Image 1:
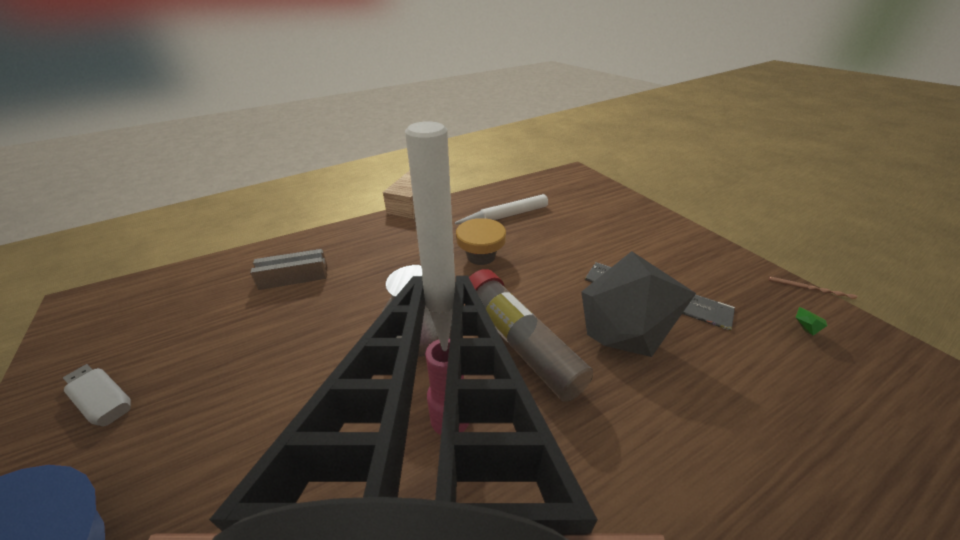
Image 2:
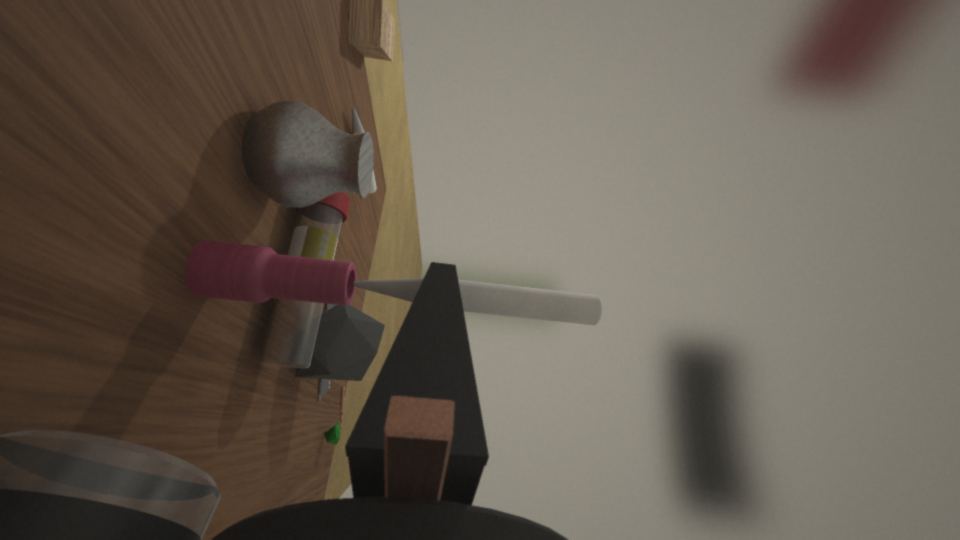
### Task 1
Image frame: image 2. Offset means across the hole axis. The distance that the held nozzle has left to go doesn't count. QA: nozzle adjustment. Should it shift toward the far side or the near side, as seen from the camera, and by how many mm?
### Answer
Near side, 0.8 mm
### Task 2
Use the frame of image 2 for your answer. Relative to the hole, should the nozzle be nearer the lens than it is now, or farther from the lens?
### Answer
Nearer
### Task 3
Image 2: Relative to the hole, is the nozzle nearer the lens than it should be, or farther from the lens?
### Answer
Farther
